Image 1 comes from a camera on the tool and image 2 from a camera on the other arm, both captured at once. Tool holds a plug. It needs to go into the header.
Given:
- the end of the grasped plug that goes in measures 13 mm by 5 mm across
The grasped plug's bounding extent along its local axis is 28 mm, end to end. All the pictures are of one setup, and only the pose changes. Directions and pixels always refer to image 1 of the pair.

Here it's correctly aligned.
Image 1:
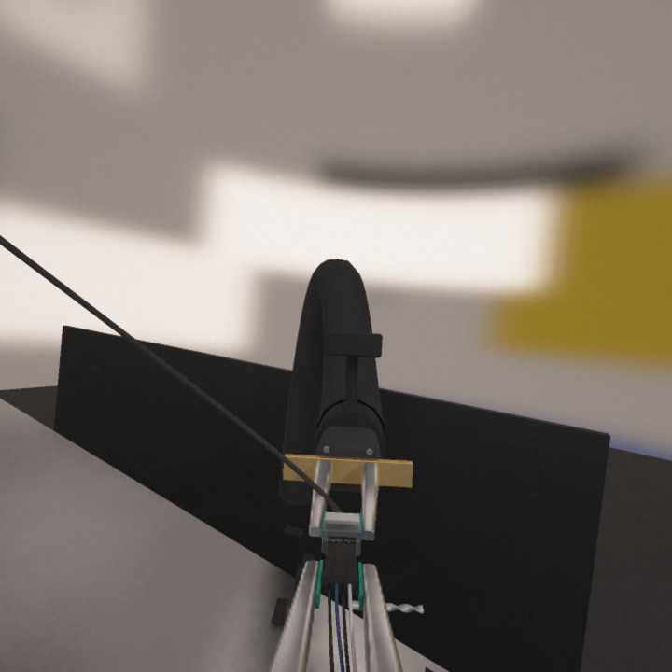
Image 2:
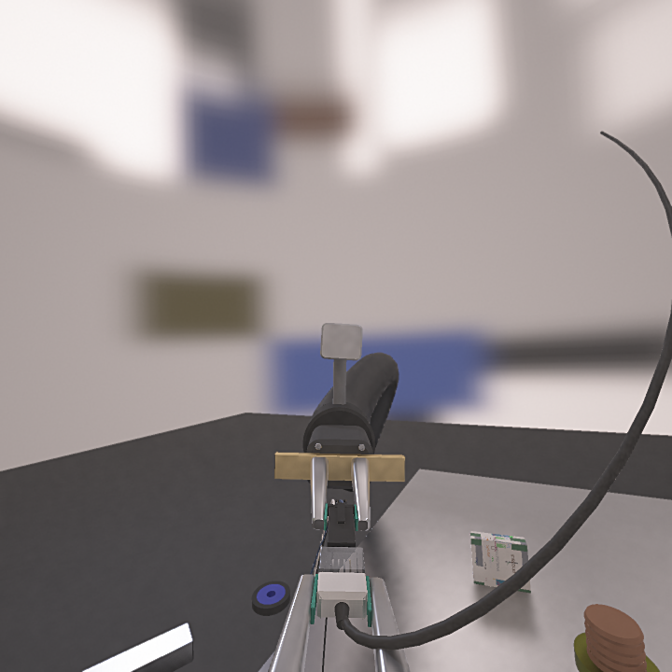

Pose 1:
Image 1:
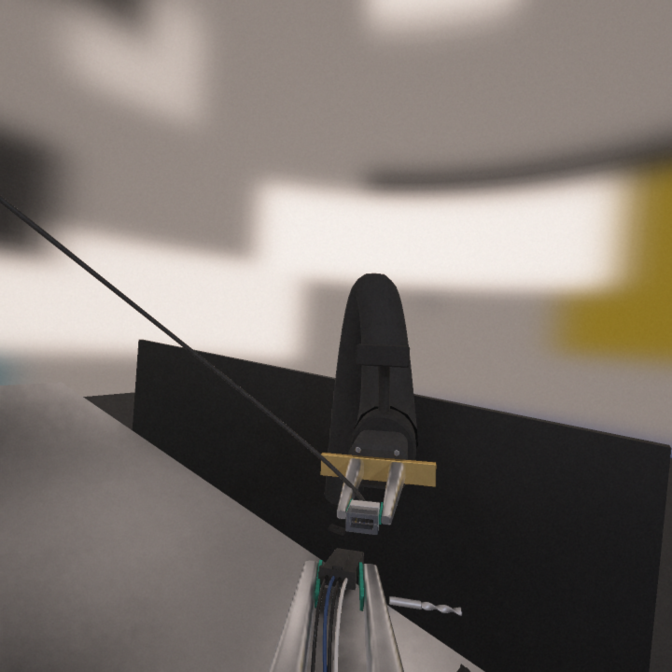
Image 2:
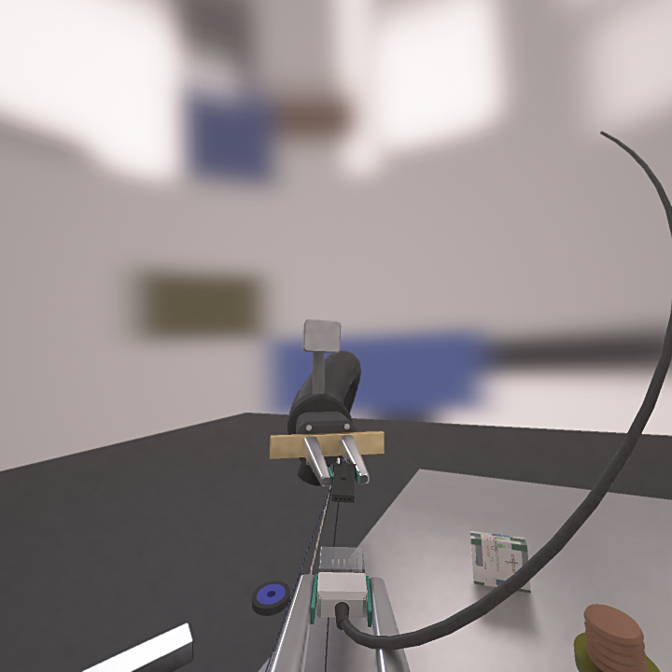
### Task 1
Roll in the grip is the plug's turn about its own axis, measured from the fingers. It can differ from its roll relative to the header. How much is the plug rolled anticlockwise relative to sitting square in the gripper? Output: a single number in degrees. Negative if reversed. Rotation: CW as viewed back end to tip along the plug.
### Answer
-2
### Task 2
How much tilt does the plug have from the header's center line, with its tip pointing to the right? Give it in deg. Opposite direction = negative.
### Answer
+5
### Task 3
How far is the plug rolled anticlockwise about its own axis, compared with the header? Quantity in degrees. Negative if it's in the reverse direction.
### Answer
0
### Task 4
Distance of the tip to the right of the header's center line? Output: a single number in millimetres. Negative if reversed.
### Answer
-1.4
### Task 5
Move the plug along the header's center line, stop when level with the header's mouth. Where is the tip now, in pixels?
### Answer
(359, 521)
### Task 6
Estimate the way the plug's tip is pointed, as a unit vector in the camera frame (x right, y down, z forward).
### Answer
[0.21, 0.32, 0.92]
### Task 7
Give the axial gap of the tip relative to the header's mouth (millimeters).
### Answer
41.2

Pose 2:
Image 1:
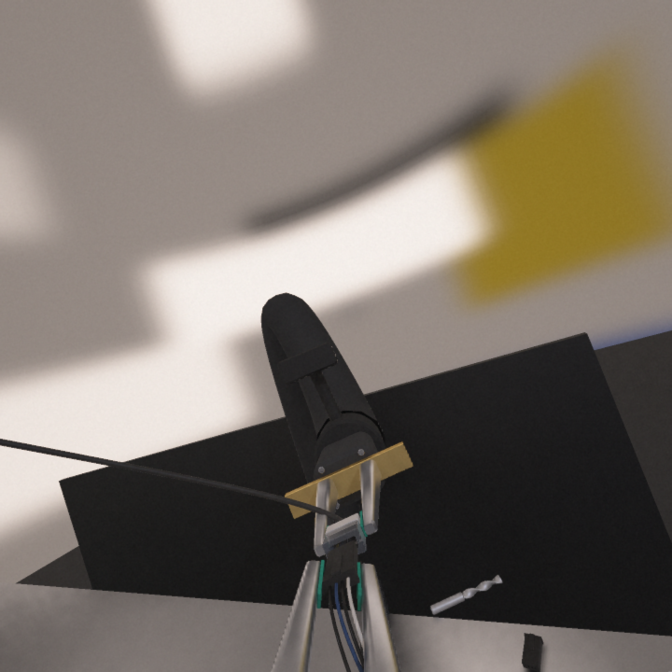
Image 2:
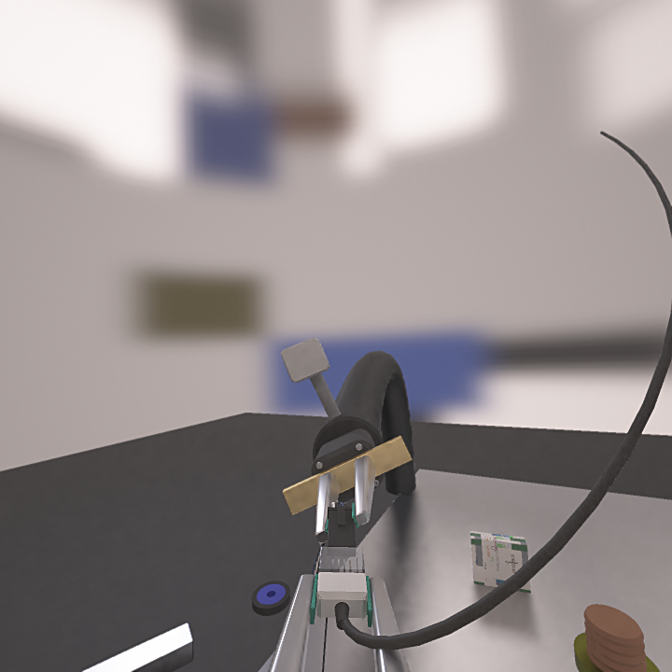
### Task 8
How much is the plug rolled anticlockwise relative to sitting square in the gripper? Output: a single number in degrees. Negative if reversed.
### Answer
+26
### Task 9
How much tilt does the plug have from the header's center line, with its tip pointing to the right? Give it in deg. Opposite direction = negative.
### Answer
0
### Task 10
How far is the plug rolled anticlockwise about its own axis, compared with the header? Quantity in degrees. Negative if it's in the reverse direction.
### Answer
0
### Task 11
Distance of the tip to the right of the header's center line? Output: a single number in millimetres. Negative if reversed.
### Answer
-0.1
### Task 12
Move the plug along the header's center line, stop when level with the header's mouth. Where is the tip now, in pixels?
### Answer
(343, 547)
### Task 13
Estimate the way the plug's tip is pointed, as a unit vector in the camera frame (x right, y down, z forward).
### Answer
[0.07, 0.21, 0.98]
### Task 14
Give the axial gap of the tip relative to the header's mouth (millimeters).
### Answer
3.3

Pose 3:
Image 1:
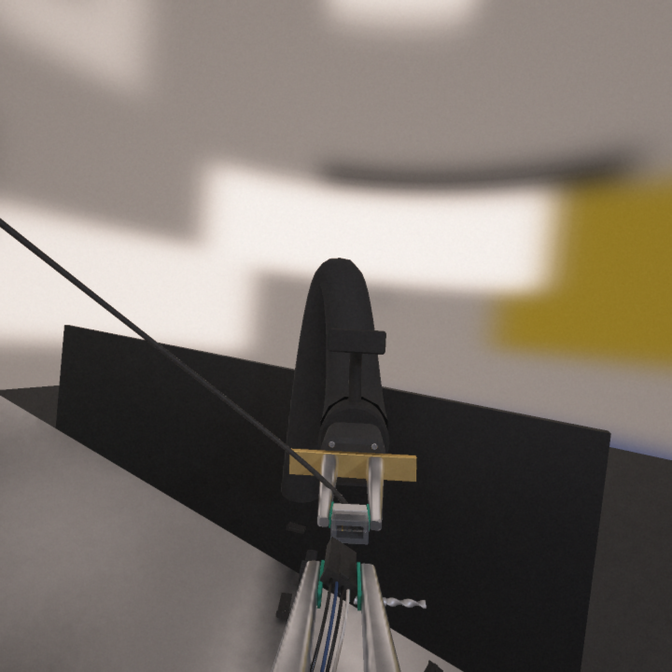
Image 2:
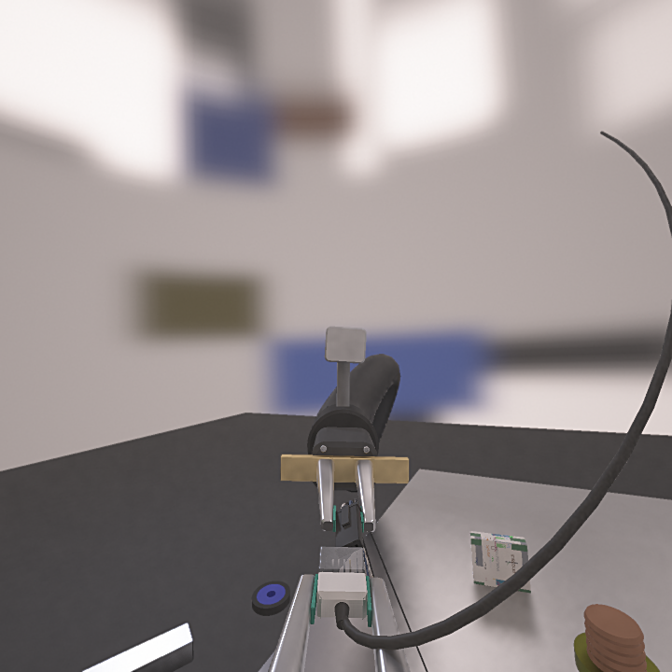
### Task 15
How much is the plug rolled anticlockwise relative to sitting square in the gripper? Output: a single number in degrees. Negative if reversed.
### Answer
-29
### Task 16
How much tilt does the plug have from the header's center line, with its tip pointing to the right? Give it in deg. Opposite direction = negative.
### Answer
0
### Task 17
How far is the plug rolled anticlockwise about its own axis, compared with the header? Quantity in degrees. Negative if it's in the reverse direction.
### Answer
-29
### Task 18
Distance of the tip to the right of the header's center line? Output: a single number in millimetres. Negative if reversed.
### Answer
-4.0
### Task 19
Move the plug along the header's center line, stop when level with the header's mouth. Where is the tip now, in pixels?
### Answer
(341, 539)
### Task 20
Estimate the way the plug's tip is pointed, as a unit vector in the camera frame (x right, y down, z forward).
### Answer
[0.03, 0.15, 0.99]
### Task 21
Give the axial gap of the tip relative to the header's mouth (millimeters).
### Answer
9.3

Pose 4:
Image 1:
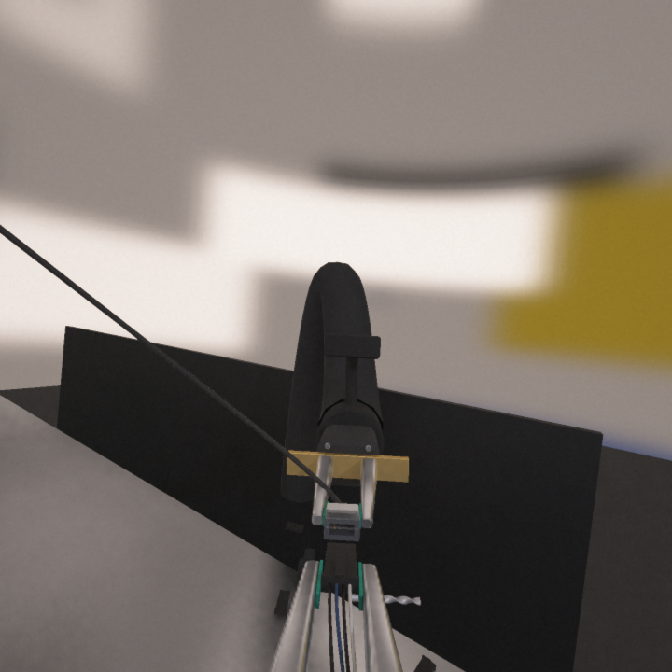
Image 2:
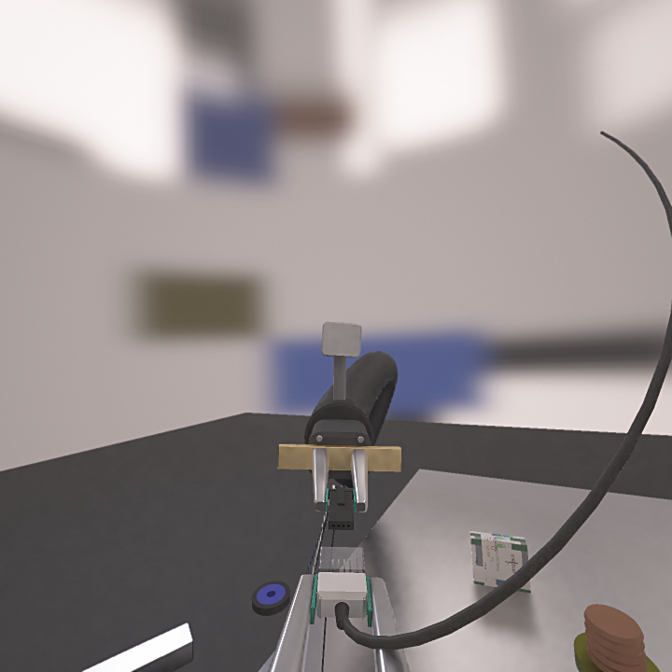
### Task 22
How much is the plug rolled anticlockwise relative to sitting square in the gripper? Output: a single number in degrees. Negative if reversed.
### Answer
0
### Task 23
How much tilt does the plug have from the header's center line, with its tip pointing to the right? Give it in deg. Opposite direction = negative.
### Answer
0
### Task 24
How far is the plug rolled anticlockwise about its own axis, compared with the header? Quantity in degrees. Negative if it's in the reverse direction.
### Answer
0
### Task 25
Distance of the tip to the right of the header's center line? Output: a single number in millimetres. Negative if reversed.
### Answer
0.0
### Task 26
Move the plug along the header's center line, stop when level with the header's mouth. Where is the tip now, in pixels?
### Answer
(341, 529)
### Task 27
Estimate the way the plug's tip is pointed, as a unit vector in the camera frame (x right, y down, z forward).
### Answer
[0.03, 0.15, 0.99]
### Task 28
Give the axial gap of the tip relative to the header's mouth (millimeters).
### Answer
20.3
